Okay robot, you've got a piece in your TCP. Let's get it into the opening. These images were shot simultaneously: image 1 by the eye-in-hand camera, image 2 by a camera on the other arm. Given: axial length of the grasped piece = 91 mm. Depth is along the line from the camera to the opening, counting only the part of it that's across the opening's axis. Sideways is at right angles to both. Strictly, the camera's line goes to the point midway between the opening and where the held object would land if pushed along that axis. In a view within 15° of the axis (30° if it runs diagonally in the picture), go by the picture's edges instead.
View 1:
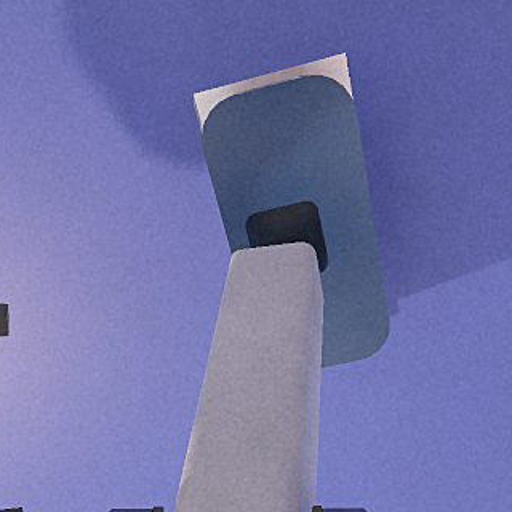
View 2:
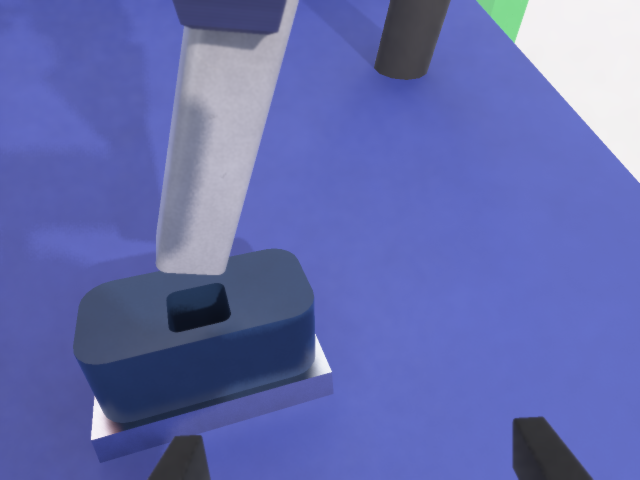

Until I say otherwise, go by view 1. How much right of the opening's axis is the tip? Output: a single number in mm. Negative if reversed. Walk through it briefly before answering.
Tip at [278, 281], opening at [287, 243]
Gap along the axis ≈ 26.4 mm
Pushed straight in, it lands at [278, 252]
Its miss has a component of 9.0 px left
Scale that way ≈ 3.51 px/mm
Offset = 9.0 / 3.51 = 2.6 mm
Answer: -2.6
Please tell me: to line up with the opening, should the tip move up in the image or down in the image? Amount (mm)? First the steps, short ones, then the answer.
Tip at [278, 281], opening at [287, 243]
Gap along the axis ≈ 26.4 mm
Pushed straight in, it lands at [278, 252]
Its miss has a component of 8.7 px down in the image
Scale that way ≈ 3.48 px/mm
Offset = 8.7 / 3.48 = 2.5 mm
Answer: 2.5 mm up
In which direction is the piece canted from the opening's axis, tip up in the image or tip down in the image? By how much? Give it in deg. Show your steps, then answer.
Tip at [278, 281]
50 mm back along its center line: [258, 441]
If it were straight, that would be at [277, 372]
The difference has a component of 76.8 px down in the image
At about 4.79 px/mm, that's 76.8 / 4.79 = 16.0 mm
Its back end leans asin(16.0 / 50) = 19° that way, so its tip points up in the image
Answer: 19° up
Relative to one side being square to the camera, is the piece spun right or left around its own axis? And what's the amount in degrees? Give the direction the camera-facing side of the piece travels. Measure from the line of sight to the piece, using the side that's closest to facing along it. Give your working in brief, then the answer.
Across its tip, its midline runs from [237, 285] to [319, 276]
Square to the camera, that would run from [236, 276] to [319, 286]
So it's rolled about 17° left
Answer: 17° left
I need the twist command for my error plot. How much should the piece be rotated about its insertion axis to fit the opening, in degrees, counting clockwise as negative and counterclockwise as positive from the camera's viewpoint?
3°
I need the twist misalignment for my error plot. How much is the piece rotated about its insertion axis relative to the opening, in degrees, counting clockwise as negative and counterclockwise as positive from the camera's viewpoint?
-3°
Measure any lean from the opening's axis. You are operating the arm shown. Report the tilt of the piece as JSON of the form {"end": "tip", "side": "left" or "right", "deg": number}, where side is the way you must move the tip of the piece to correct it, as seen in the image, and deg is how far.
{"end": "tip", "side": "left", "deg": 4}
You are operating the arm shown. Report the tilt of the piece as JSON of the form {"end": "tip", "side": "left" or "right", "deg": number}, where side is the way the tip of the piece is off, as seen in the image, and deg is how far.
{"end": "tip", "side": "right", "deg": 4}
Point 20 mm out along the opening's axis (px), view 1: [288, 264]
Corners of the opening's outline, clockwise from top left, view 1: [242, 216], [316, 197], [331, 270], [260, 286]
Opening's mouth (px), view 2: [197, 306]
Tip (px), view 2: [190, 250]
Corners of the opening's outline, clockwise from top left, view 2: [165, 293], [223, 281], [232, 319], [169, 334]
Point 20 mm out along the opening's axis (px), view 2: [187, 261]
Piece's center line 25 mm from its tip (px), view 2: [203, 185]
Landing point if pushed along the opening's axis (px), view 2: [204, 310]
